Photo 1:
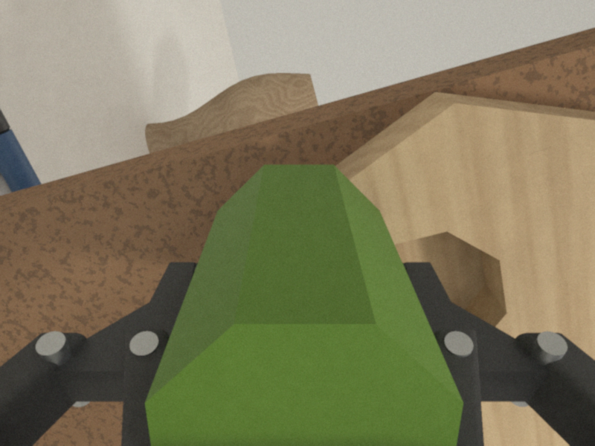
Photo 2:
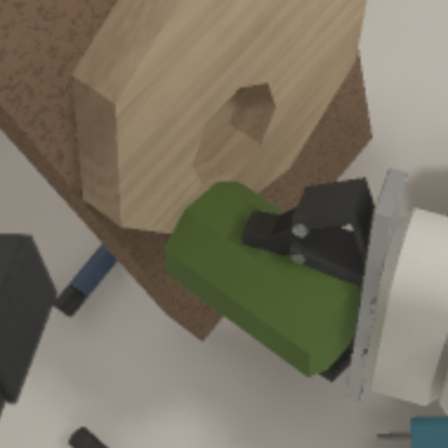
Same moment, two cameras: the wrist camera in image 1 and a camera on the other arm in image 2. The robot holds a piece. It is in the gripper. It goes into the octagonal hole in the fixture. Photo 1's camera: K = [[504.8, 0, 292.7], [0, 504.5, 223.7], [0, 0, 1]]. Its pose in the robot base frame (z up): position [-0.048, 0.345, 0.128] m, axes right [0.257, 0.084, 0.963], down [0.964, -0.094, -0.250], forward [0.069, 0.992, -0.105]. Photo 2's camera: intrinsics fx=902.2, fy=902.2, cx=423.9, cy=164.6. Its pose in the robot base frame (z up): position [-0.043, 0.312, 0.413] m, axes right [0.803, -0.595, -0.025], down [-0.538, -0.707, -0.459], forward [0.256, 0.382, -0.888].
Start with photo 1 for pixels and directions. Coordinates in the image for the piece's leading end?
x=298, y=241
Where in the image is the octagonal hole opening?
x=428, y=305
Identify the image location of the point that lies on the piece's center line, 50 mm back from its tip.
x=301, y=378
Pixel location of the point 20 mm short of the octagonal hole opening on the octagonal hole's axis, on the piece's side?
x=450, y=352
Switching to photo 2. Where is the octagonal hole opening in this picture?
x=235, y=134
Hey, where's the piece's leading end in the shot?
x=204, y=227
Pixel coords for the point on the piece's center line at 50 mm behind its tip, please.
x=312, y=303
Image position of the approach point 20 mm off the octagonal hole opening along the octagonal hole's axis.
x=280, y=163
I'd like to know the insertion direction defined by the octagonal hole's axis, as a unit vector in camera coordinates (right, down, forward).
[-0.82, -0.50, 0.28]
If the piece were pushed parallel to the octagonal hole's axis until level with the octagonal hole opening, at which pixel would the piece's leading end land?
x=202, y=226
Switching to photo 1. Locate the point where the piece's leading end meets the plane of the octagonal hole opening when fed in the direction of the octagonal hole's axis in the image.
x=298, y=239
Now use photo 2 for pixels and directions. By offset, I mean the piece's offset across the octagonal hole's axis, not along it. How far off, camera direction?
20 mm too far from the camera.
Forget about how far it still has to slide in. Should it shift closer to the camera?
Yes
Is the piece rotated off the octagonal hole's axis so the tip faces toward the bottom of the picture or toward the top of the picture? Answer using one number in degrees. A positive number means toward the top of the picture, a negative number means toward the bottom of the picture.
0
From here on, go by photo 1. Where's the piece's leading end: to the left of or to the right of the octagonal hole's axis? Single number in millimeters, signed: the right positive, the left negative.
-27
